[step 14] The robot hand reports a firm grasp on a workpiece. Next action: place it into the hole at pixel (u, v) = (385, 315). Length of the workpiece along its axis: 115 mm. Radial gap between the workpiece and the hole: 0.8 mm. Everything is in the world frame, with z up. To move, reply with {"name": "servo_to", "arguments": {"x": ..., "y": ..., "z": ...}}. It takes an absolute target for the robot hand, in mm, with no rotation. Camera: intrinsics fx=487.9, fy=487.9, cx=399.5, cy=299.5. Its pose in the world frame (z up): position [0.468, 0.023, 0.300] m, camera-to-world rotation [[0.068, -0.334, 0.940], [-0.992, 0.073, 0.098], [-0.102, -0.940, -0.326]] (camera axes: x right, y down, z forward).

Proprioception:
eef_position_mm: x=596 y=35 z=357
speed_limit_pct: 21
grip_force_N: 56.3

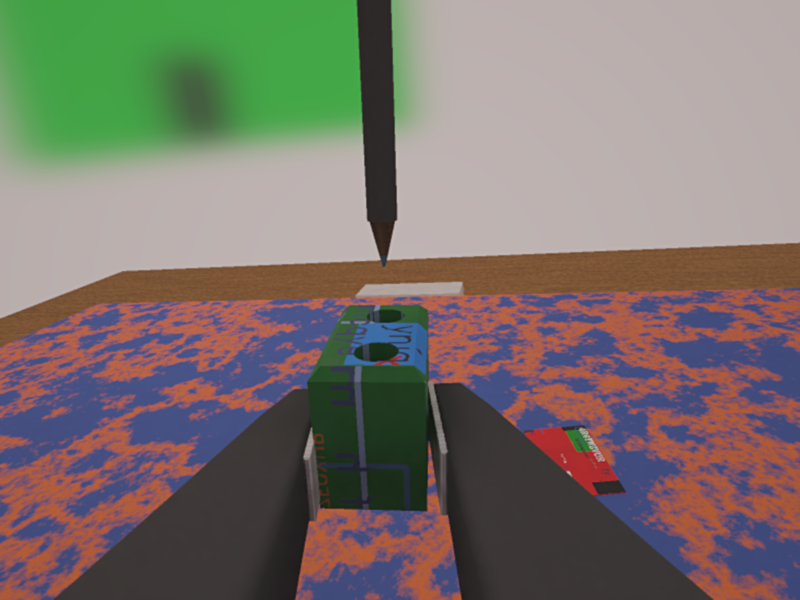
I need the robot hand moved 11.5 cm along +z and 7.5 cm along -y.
{"name": "servo_to", "arguments": {"x": 596, "y": -40, "z": 472}}
